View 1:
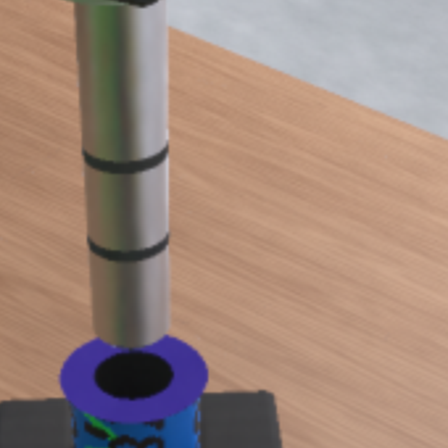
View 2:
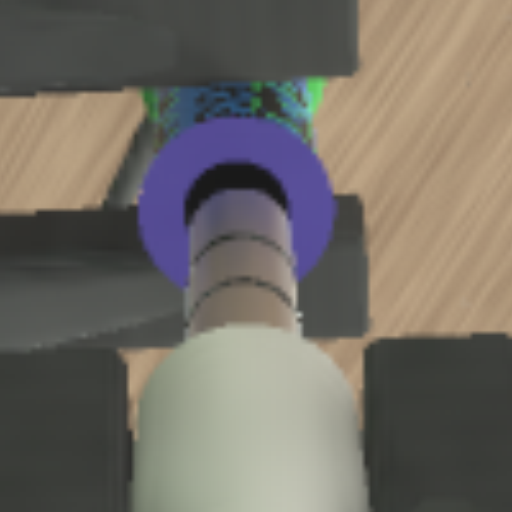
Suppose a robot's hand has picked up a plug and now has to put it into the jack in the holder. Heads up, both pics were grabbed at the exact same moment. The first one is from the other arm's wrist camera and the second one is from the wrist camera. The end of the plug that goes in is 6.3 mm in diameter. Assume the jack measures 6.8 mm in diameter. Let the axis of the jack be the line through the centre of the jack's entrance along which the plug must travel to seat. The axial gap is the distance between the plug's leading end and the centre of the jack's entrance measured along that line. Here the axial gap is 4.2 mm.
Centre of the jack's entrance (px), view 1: (133, 375)
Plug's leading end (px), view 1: (131, 333)
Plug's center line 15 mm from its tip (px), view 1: (125, 170)
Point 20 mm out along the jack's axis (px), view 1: (126, 162)
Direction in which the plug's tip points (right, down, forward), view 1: [0.06, 0.74, 0.67]
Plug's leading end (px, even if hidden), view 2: (239, 232)
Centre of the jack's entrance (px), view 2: (236, 210)
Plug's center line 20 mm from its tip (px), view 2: (244, 354)
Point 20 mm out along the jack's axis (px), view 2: (239, 327)
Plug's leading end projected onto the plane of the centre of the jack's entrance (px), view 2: (239, 210)
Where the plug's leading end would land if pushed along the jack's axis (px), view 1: (132, 373)
